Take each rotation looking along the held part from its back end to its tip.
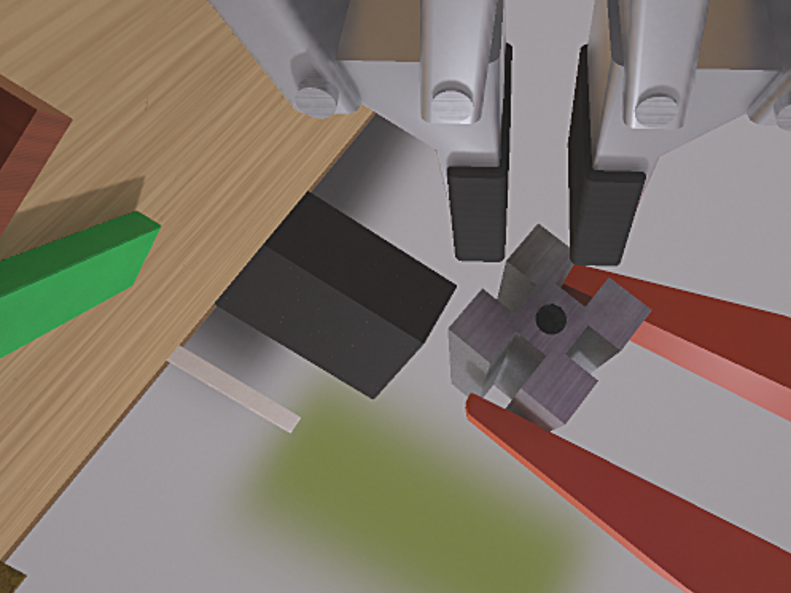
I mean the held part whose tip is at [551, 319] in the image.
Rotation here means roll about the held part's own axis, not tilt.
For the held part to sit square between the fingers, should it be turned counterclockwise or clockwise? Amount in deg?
13 degrees clockwise
